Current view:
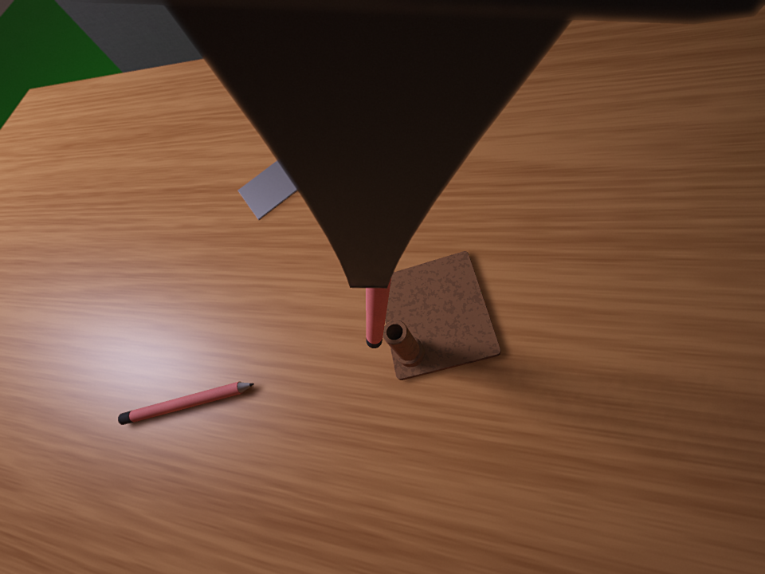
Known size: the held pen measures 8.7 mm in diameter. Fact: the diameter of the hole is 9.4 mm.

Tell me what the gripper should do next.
Tilt the held pen's top 18.0 degrees left and 4.0 degrees up in the image, pivoting on its lower end. Move the held pen 10 mm right and 6 mm up in the image. Then slide it straight in.
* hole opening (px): (394, 331)
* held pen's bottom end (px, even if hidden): (374, 341)
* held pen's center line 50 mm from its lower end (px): (376, 312)
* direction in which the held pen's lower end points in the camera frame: [-0.04, 0.37, 0.93]
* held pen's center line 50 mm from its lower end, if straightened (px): (340, 306)
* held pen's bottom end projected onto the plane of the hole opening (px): (376, 343)
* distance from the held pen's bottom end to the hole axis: 12 mm
